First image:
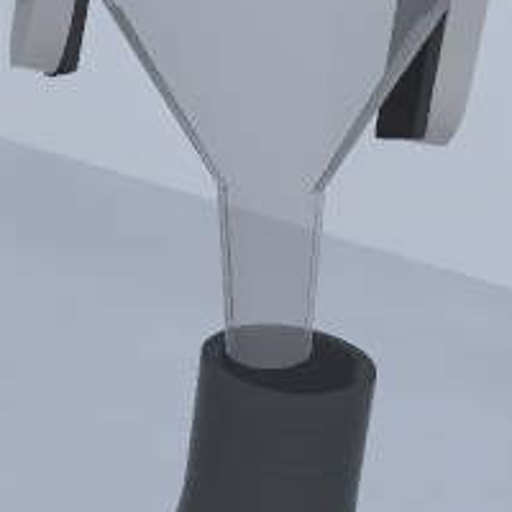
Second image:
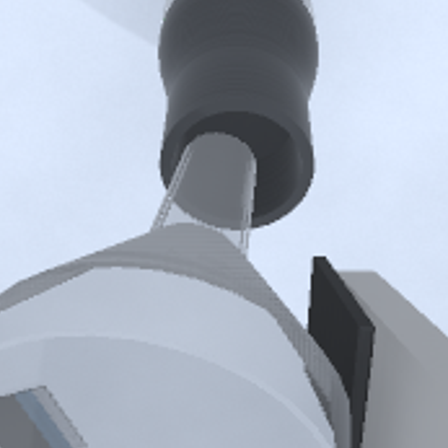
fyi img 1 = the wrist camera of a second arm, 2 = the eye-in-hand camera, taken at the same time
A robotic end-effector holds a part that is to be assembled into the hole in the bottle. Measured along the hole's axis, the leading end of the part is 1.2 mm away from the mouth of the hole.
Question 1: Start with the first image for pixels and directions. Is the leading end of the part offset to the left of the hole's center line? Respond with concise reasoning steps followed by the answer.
Tip at (268, 349), hole at (289, 361)
Gap along the axis ≈ 1.2 mm
Pushed straight in, it lands at (267, 357)
Its miss has a component of 21.9 px to the left
Scale that way ≈ 7.32 px/mm
Offset = 21.9 / 7.32 = 3.0 mm
Final answer: Yes
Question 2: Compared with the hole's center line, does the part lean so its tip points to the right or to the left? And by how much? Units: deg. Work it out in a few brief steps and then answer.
Tip at (268, 349)
30 mm back along its center line: (272, 144)
If it were straight, that would be at (297, 142)
The difference has a component of 24.1 px to the left
At about 7.63 px/mm, that's 24.1 / 7.63 = 3.2 mm
Its back end leans asin(3.2 / 30) = 6° that way, so its tip points to the right
Final answer: 6° right
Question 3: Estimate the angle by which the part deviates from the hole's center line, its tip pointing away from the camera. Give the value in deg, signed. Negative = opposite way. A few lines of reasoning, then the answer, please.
If it were straight, the part would be seen about 66° from end-on
It's seen about 63° from end-on
Its back end leans 66 - 63 = 3° nearer to the camera, so its tip points further from the camera
Final answer: +3
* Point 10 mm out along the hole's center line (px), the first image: (298, 294)
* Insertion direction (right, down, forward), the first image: [-0.13, 0.93, 0.34]
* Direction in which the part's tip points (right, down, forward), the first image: [-0.02, 0.92, 0.39]
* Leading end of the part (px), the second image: (219, 164)
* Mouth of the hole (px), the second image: (236, 167)
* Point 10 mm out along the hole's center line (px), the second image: (236, 204)
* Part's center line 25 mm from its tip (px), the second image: (192, 267)
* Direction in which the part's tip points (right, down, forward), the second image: [0.25, -0.60, 0.76]
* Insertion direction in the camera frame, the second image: [0.13, -0.59, 0.80]
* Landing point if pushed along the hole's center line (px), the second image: (219, 160)
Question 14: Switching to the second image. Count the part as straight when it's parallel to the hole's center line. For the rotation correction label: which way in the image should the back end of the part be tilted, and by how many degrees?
Right, 7°
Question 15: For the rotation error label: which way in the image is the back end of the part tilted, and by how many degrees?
Left, 7°
